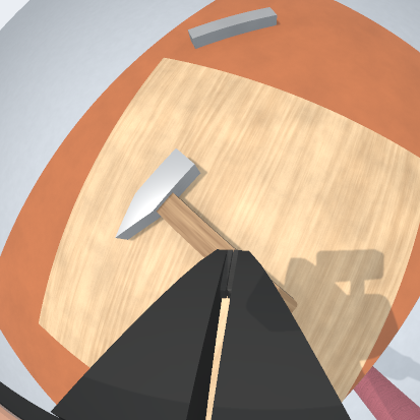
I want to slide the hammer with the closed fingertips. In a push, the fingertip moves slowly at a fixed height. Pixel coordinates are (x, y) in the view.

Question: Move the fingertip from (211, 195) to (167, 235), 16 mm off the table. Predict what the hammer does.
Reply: It slides, and turns clockwise by about 50° (seen from above).
